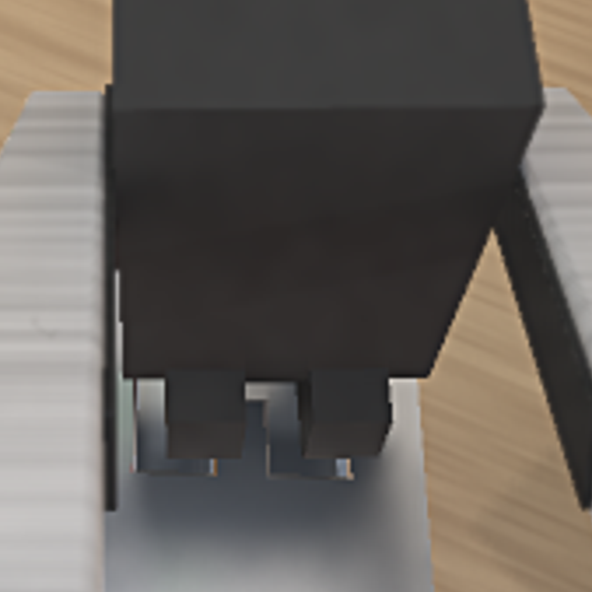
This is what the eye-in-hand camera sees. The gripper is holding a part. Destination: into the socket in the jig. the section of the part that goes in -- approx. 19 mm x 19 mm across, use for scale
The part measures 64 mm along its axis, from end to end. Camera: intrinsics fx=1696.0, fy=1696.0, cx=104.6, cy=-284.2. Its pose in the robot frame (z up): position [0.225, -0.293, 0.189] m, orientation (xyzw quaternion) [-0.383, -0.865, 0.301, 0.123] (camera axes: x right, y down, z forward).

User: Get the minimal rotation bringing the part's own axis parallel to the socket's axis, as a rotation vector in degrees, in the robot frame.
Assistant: [0, 0, 0]

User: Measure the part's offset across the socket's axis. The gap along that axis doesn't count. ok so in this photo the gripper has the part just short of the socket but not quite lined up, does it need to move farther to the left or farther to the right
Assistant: farther to the left

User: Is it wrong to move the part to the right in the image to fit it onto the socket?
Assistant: Yes

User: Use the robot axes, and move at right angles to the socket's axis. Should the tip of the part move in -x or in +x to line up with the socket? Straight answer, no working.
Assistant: +x

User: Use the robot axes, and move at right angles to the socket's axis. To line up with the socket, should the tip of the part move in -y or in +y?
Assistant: -y

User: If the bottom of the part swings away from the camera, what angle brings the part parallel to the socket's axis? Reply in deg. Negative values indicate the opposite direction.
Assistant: 0

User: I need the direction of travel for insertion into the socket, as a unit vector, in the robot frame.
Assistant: [0.00, 0.00, -1.00]

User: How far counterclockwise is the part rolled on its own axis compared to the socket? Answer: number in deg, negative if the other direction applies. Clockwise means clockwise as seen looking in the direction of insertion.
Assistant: 2
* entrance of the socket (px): [239, 364]
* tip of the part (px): [265, 353]
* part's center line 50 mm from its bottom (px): [305, 127]
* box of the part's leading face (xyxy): [167, 257, 369, 456]
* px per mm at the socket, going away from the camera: 10.7
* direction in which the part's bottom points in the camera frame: [0.02, 0.61, 0.79]
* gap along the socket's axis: 3.5 mm
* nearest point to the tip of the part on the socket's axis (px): [241, 352]
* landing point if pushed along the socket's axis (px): [263, 365]
